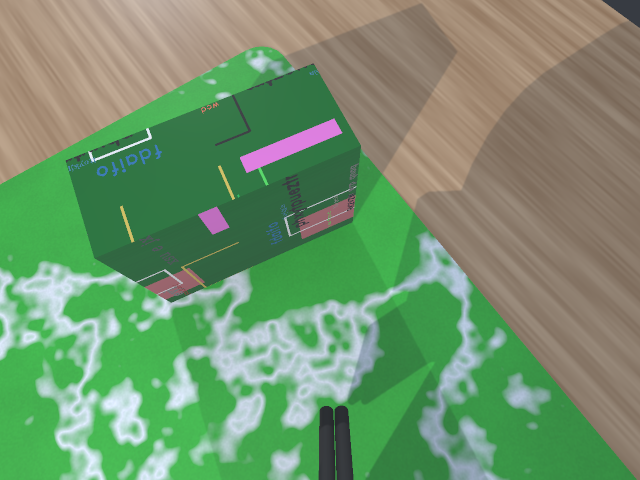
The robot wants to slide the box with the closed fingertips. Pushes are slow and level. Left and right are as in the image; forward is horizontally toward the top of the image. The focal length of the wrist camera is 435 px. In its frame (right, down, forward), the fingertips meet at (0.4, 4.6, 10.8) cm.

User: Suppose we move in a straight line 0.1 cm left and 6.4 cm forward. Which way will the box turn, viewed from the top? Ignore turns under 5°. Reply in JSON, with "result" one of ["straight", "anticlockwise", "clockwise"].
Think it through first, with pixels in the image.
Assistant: The push goes from (334, 425) to (328, 193).
In the image, it goes mostly up.
The center of mass is at (234, 196). Projected to the push's height, it's at (242, 213).
The push's line passes right of the center of mass.
Pushing up, right of the center of mass, turns it counterclockwise.
Answer: {"result": "anticlockwise"}

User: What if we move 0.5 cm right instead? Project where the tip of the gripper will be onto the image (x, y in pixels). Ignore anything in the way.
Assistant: (356, 425)
